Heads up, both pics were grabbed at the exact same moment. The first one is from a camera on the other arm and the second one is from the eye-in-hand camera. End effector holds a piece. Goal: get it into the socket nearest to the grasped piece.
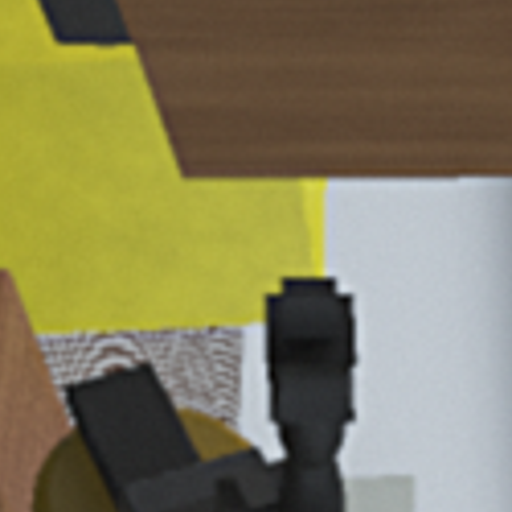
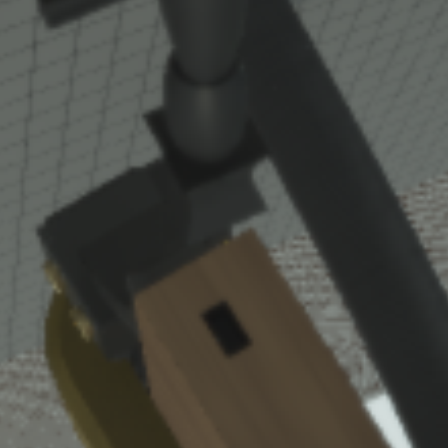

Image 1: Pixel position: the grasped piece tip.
[309, 287]

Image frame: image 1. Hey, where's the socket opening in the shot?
[306, 85]

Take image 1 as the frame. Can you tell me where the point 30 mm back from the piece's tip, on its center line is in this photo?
[311, 468]

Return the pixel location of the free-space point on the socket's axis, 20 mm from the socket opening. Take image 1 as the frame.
[343, 247]

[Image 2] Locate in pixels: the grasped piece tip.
[209, 222]

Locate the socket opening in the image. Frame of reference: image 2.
[226, 328]

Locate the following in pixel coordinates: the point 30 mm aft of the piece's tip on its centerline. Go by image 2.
[203, 31]

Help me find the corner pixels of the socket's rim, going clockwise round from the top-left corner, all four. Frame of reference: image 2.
[200, 314], [224, 300], [252, 343], [227, 357]

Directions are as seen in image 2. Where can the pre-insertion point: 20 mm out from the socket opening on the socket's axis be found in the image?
[227, 274]

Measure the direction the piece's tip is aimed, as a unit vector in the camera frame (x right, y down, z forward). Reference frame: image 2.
[0.02, 0.30, 0.95]

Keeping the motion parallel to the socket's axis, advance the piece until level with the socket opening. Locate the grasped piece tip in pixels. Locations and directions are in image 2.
[209, 299]

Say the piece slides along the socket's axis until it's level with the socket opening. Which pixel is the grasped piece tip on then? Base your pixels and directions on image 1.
[255, 87]

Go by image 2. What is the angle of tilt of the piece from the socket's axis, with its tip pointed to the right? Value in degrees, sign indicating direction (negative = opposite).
1

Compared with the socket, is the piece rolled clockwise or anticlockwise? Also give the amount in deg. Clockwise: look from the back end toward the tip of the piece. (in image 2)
clockwise, 5°

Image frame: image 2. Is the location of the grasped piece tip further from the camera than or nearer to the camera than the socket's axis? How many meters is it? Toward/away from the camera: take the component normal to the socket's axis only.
further, 0.0033 m

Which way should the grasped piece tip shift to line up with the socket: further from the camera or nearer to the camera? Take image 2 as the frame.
nearer

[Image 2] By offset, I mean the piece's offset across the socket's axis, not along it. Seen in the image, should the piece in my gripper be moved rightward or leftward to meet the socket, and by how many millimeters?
Rightward, 1.8 mm

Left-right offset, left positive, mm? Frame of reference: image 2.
1.8 mm

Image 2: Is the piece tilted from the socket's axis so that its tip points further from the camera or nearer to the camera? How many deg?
nearer, 9°

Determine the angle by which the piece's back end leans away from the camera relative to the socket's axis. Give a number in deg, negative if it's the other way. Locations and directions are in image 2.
9
